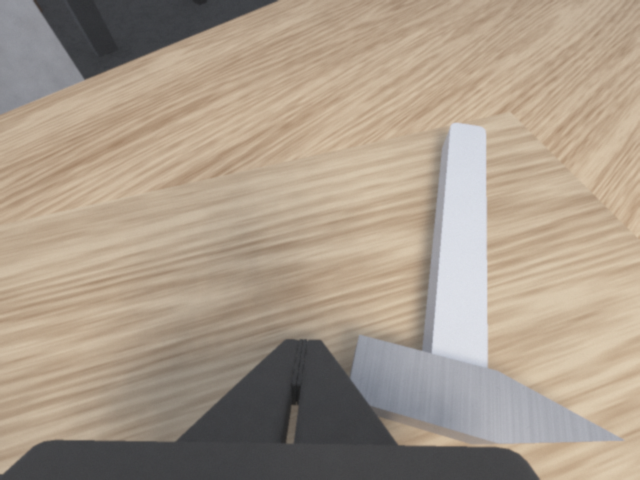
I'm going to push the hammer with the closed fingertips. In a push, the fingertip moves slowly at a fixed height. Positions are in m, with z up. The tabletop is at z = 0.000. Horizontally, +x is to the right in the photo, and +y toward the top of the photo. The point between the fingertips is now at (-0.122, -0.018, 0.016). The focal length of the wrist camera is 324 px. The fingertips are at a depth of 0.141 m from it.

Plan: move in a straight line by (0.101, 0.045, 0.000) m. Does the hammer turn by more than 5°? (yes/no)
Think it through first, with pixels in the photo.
The push goes from (303, 347) to (503, 255).
In the photo, it goes mostly right.
The center of mass is at (446, 375).
The push's line passes above the center of mass.
Pushing right, above the center of mass, turns it clockwise.
Answer: yes
